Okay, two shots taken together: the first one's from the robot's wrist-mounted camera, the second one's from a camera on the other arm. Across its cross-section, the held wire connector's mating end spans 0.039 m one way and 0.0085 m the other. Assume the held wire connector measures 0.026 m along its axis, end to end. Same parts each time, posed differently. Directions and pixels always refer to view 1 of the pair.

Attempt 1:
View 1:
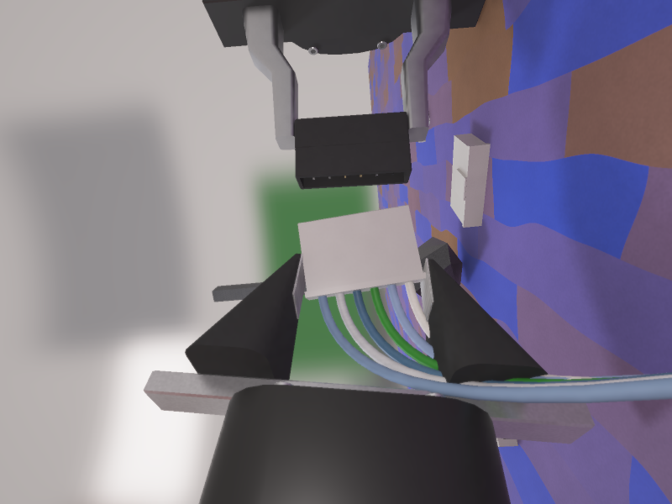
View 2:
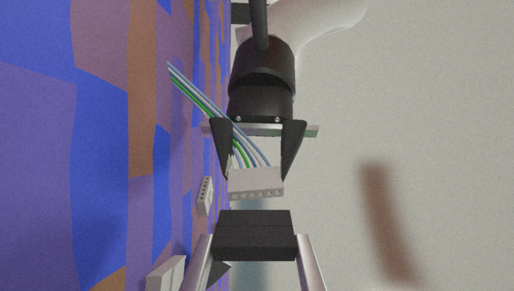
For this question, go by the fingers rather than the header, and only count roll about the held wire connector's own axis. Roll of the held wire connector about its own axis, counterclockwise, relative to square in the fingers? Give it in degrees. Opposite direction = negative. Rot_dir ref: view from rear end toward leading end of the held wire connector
0
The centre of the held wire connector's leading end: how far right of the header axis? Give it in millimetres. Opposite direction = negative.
-1
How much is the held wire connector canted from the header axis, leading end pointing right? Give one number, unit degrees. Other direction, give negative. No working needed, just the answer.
-7
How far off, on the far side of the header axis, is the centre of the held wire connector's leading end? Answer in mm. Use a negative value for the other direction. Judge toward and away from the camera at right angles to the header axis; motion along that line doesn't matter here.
-3
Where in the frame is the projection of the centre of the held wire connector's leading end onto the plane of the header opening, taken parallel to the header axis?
[351, 176]

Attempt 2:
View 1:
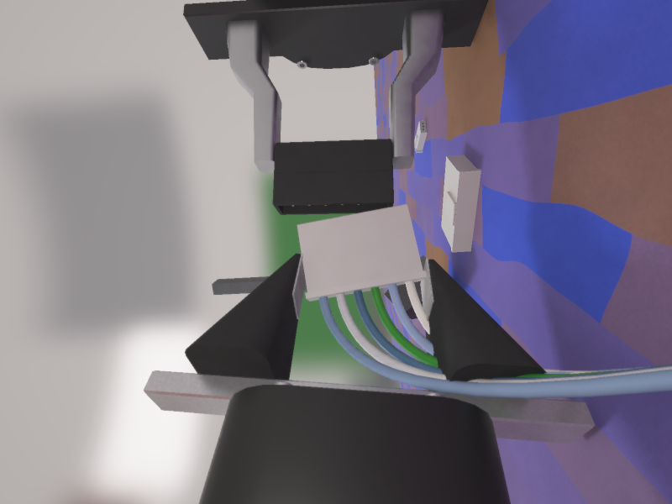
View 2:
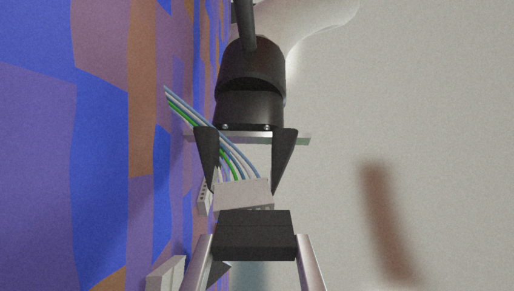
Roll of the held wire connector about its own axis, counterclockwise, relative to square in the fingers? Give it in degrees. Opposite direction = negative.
0
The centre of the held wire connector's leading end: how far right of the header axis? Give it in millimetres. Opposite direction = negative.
+7
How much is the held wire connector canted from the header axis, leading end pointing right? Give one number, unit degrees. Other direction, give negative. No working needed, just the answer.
-10
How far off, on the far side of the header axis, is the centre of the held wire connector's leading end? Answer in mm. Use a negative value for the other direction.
0
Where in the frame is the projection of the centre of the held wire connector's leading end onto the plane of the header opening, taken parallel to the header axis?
[351, 208]
